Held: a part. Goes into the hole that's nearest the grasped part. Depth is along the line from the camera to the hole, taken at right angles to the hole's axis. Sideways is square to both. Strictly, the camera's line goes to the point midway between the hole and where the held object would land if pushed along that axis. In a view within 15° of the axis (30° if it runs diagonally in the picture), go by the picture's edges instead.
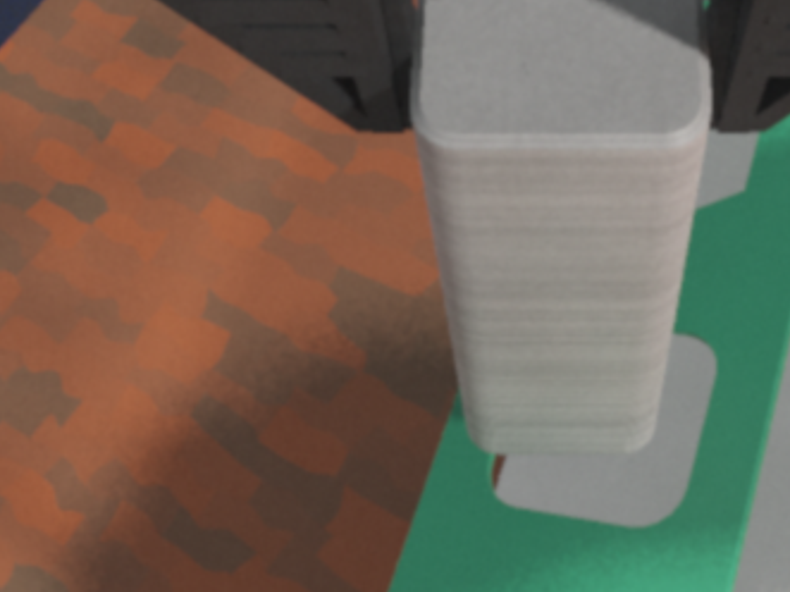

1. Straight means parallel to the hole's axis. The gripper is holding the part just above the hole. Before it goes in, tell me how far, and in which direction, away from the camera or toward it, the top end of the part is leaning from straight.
14.9 degrees, toward the camera
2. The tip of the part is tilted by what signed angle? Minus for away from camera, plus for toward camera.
-14.9°
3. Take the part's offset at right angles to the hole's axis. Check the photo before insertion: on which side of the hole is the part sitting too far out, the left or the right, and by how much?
The left, 0.6 mm
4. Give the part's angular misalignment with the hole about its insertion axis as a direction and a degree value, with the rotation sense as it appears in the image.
anticlockwise 16.1 deg
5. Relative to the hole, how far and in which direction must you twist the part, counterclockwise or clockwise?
Twist it 16.1° clockwise.
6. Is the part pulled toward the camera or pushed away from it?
pushed
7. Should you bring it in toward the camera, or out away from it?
In toward the camera
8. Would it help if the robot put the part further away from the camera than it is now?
No
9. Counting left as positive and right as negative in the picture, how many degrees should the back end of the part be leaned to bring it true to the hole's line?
12.9°
